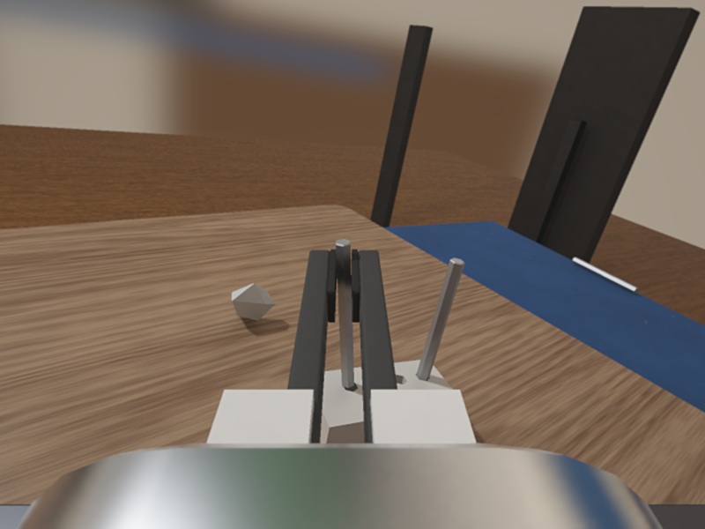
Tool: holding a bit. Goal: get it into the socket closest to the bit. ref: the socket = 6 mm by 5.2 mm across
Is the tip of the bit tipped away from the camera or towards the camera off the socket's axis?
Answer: Away

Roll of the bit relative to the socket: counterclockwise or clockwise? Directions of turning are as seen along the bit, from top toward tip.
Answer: Clockwise

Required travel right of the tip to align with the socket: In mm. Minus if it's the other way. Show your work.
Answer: Tip at (348, 383), socket at (350, 386)
Gap along the axis ≈ 0.6 mm
Pushed straight in, it lands at (347, 384)
Its miss has a component of 2.8 px left
Scale that way ≈ 2.7 px/mm
Offset = 2.8 / 2.7 = 1.0 mm
Final answer: 1.0

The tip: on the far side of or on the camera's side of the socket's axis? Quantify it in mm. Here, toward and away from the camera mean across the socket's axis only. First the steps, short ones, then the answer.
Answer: Tip at (348, 383), socket at (350, 386)
Gap along the axis ≈ 0.6 mm
Pushed straight in, it lands at (347, 384)
Its miss has a component of 0.8 px away from the camera
Scale that way ≈ 1.8 px/mm
Offset = 0.8 / 1.8 = 0.4 mm
Final answer: Far side, 0.4 mm
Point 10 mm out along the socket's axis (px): (355, 364)
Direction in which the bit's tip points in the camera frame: [0.03, 0.89, 0.46]
